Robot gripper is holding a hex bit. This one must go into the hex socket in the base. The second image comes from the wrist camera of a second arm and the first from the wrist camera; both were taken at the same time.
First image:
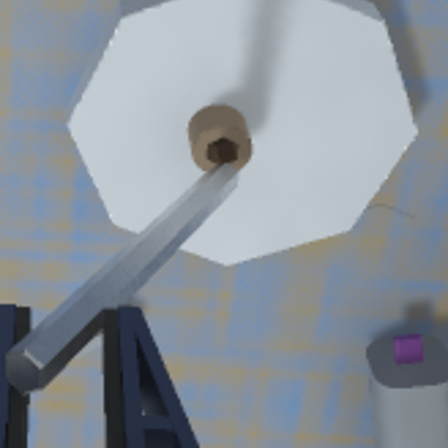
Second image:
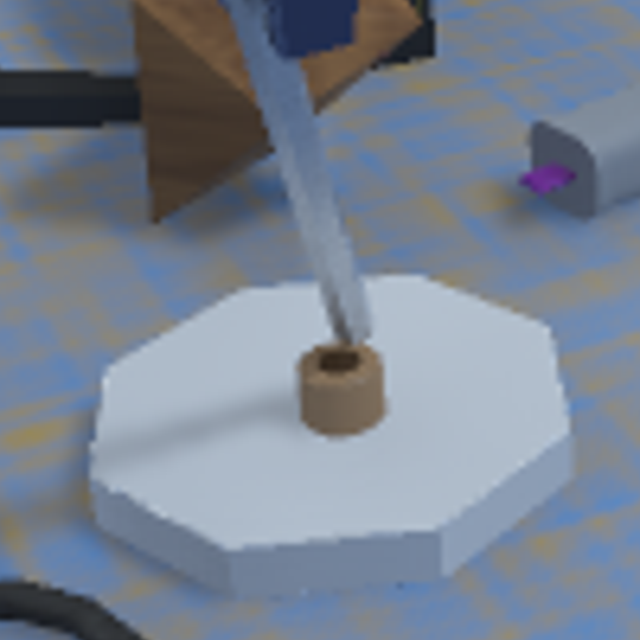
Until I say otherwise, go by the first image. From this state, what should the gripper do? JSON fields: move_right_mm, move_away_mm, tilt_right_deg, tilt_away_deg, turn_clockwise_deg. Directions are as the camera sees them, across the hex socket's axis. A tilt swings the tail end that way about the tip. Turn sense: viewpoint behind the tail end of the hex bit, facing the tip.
{"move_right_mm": 0.4, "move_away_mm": -2.6, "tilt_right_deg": 19, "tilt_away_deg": 23, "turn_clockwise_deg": 1}
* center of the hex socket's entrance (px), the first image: (222, 151)
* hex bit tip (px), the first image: (225, 176)
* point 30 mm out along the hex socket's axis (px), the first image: (247, 259)
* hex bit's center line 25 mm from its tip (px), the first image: (181, 219)
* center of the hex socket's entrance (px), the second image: (338, 361)
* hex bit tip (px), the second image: (354, 328)
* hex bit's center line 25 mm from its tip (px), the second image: (322, 223)
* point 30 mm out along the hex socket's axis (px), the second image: (317, 149)
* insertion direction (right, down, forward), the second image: [0.05, 0.92, 0.39]
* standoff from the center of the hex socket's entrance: 3.8 mm
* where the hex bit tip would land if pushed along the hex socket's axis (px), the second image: (357, 354)
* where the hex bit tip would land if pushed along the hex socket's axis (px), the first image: (222, 164)

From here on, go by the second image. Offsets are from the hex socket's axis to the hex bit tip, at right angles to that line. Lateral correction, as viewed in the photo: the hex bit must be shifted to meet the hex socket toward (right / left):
Left

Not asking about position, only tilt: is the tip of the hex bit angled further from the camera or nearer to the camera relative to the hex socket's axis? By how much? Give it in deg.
29 deg further
